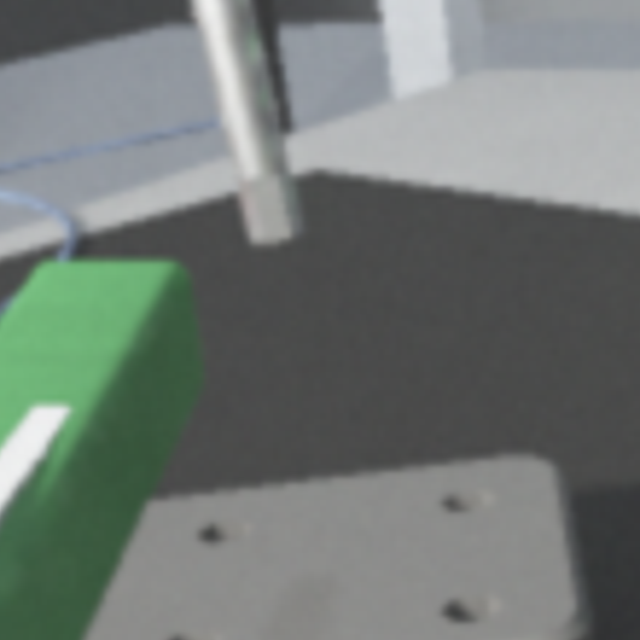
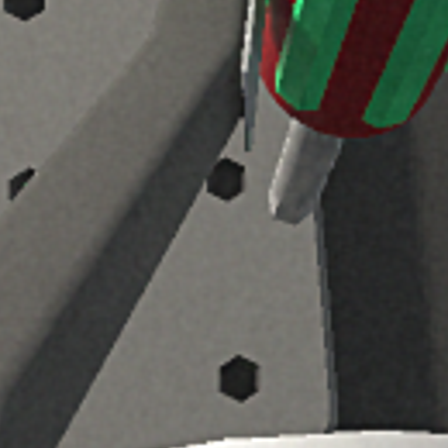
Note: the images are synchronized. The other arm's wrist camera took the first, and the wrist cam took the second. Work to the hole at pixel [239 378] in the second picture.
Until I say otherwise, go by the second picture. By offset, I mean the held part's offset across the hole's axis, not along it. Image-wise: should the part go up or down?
Down
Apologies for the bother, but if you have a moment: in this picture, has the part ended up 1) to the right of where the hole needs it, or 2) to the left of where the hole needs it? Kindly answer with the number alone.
1
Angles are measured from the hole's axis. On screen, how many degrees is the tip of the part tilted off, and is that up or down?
4°, down
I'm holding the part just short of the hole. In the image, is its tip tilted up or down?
Down
